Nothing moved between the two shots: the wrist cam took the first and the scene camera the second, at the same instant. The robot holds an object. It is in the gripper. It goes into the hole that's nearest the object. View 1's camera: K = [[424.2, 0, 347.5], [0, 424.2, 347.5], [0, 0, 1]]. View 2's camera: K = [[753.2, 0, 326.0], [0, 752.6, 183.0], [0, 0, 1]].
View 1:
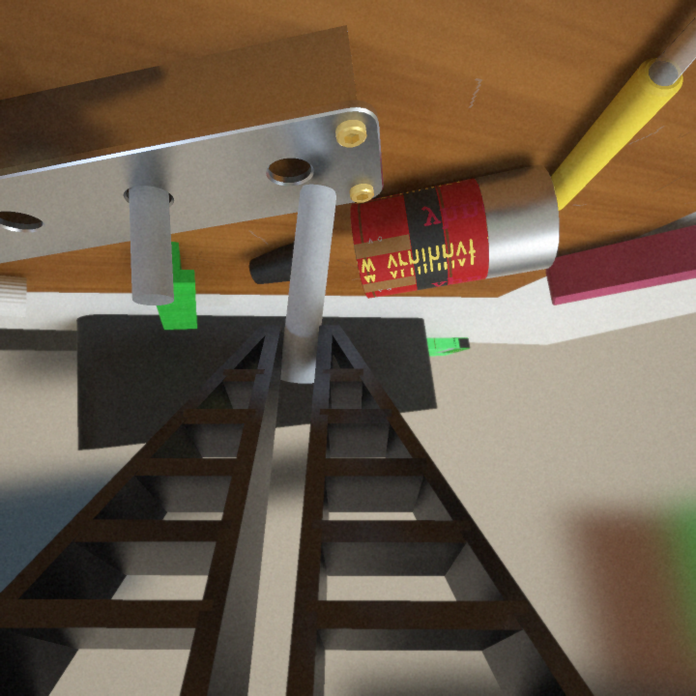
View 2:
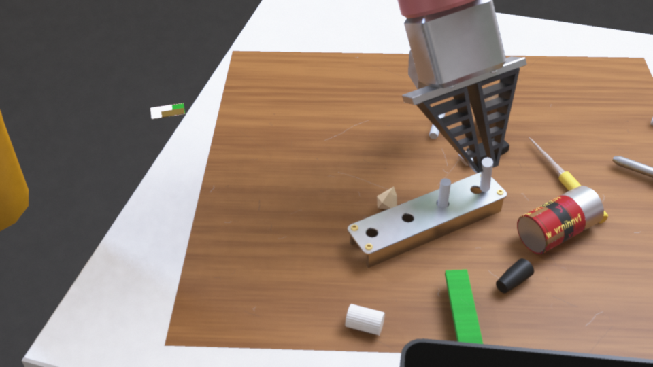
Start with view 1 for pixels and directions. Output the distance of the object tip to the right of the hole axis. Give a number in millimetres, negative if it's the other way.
+6
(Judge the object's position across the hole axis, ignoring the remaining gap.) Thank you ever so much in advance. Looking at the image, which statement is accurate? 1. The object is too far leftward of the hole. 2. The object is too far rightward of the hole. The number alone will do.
2
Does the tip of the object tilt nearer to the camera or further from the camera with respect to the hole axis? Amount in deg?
15 degrees nearer
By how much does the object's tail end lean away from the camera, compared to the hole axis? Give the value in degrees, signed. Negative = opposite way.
+15
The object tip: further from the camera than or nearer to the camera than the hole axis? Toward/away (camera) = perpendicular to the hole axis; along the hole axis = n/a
Further
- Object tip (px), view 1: (318,189)
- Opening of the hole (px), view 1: (290,172)
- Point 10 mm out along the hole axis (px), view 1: (294,215)
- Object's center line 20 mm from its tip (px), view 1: (308,278)
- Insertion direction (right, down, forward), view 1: [-0.12, -0.98, 0.17]
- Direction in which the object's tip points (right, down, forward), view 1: [0.12, -0.99, -0.08]
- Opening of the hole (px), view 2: (476,189)
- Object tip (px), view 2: (485,187)
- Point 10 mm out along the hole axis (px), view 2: (477,180)
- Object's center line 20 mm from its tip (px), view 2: (486,176)
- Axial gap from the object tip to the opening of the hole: 3 mm
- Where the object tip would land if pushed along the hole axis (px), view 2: (484,190)
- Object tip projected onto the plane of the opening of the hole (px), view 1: (317,178)
